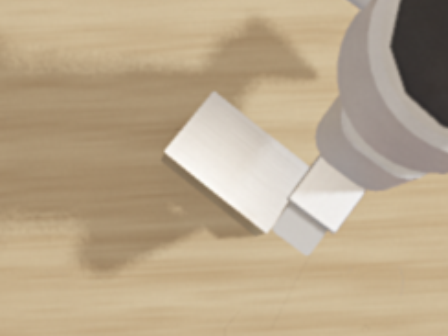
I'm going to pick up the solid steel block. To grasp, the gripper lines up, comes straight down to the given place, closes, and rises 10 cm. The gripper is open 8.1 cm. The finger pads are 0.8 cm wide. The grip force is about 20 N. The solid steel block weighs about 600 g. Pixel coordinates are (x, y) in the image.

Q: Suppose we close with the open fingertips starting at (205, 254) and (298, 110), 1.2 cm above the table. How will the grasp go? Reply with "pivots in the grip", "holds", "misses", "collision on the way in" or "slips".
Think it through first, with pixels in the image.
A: Way in: clear.
The fingers overlap it by 2.5 cm from their tips.
Width at the pads: 3.6 cm
Once gripped, the pads press on it about 5° from head-on.
Weight: about 600 g
Center of mass: (235, 166), 1.1 cm horizontally from the middle of where it's gripped
The pads can hold that.
Answer: holds
